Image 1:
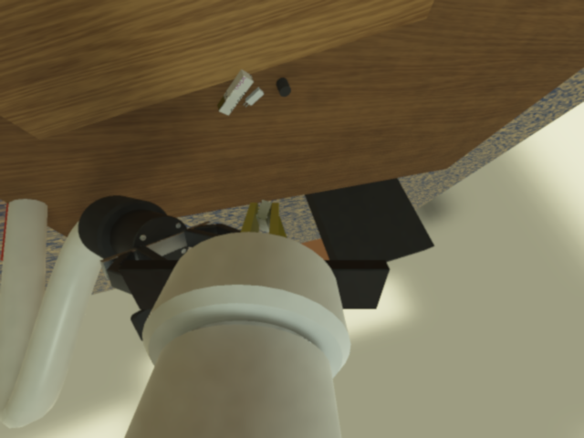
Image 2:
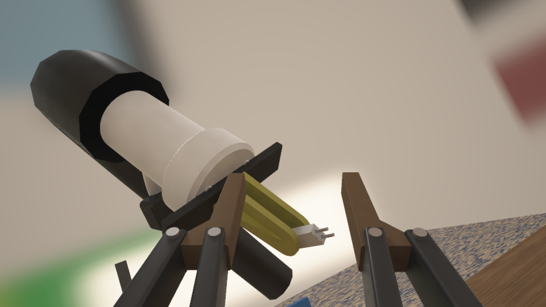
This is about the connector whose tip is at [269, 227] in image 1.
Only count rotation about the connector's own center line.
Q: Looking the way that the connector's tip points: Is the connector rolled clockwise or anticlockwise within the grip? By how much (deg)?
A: 18.4° clockwise
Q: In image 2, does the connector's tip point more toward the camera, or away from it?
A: toward
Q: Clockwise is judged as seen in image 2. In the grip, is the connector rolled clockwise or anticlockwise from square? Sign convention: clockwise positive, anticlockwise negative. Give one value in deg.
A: -18.4
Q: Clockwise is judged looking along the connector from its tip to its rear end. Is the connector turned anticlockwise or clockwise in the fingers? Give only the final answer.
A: anticlockwise
